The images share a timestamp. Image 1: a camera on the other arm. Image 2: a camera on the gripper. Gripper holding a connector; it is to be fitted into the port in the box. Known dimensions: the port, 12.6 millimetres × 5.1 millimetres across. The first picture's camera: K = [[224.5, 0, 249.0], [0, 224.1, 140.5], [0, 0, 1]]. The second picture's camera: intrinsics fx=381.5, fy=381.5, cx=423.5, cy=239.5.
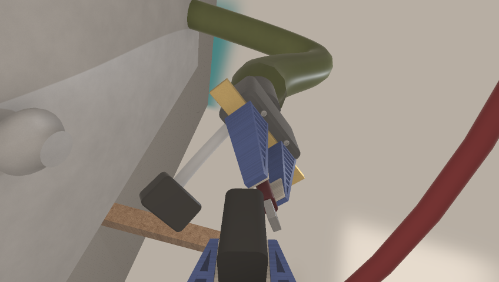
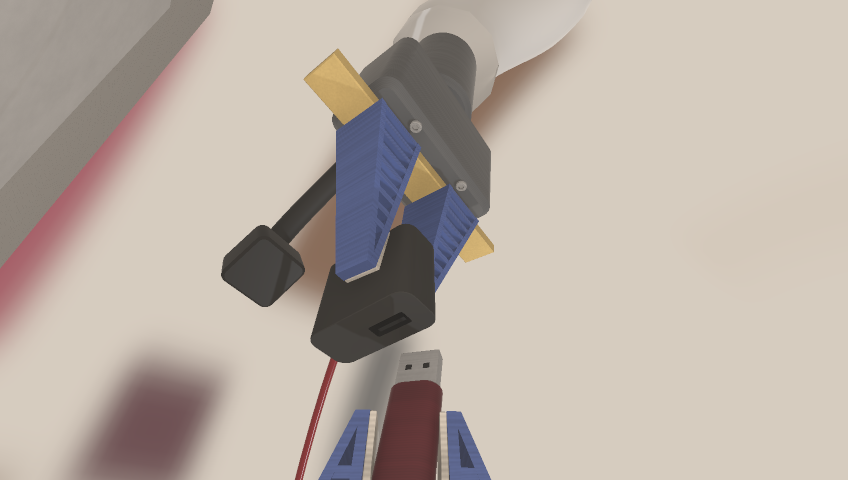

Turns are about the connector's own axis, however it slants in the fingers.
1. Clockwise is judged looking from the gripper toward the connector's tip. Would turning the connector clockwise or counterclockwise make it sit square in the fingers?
Clockwise

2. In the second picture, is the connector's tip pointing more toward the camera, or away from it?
Away

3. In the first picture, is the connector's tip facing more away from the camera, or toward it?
Toward

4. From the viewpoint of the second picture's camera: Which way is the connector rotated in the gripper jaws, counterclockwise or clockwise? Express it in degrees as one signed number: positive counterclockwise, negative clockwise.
18
